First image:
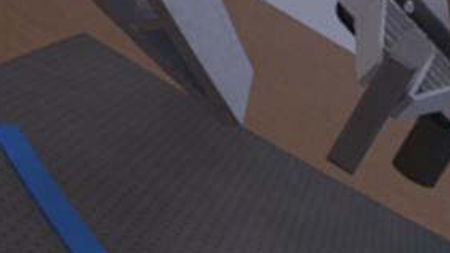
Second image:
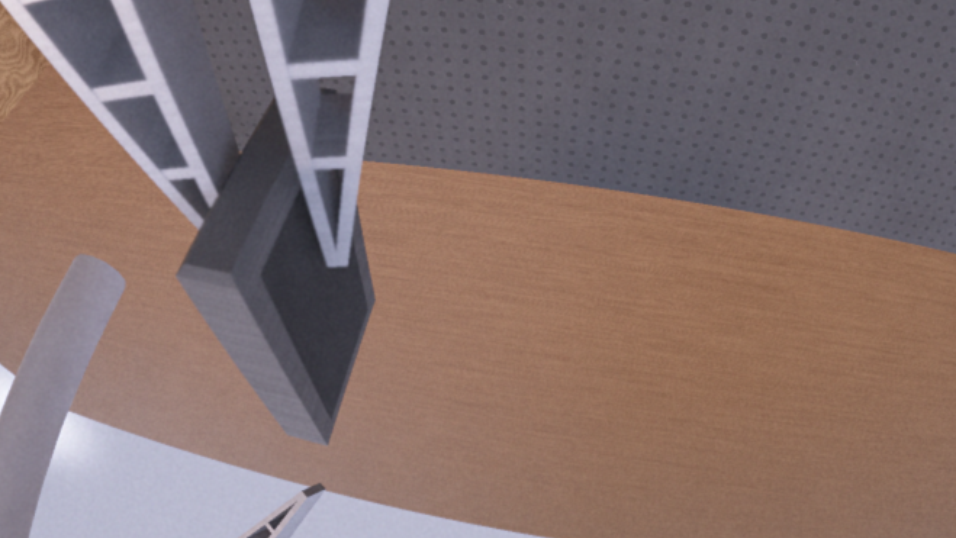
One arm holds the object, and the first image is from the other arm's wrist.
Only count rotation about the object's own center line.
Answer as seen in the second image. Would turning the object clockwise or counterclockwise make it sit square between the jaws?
Counterclockwise

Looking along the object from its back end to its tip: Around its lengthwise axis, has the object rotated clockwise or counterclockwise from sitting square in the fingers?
Clockwise

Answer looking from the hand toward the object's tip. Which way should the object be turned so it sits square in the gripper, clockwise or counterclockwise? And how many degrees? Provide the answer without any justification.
15° counterclockwise
